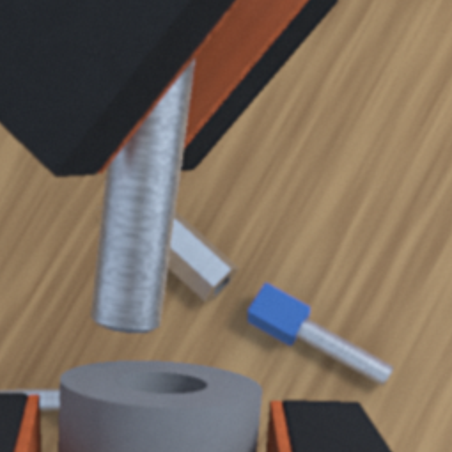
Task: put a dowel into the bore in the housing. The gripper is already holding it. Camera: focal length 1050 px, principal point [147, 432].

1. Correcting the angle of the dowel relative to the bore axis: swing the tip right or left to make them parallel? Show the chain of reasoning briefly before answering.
Tip at [124, 325]
10 mm back along its center line: [137, 221]
If it were straight, that would be at [129, 220]
The difference has a component of 7.7 px right
At about 10.71 px/mm, that's 7.7 / 10.71 = 0.7 mm
Its rear end leans asin(0.7 / 10) = 4° that way, so its tip points left
=> Right

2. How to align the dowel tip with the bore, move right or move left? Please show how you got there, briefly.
Tip at [124, 325], bore at [161, 382]
Gap along the axis ≈ 4.0 mm
Pushed straight in, it lands at [122, 366]
Its miss has a component of 39.1 px left
Scale that way ≈ 10.56 px/mm
Offset = 39.1 / 10.56 = 3.7 mm
=> Right

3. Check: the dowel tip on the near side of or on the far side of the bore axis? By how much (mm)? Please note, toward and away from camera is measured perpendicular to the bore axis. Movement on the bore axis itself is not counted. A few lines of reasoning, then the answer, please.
Tip at [124, 325], bore at [161, 382]
Gap along the axis ≈ 4.0 mm
Pushed straight in, it lands at [122, 366]
Its miss has a component of 13.4 px to the far side
Scale that way ≈ 2.35 px/mm
Offset = 13.4 / 2.35 = 5.7 mm
=> Far side, 5.7 mm

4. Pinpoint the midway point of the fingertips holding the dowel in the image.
[208, 81]

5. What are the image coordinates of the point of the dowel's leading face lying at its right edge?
[154, 329]

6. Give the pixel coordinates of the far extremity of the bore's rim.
[160, 372]

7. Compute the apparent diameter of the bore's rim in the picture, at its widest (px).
93 px

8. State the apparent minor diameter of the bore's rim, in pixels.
21 px

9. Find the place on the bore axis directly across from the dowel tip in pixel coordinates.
[163, 339]
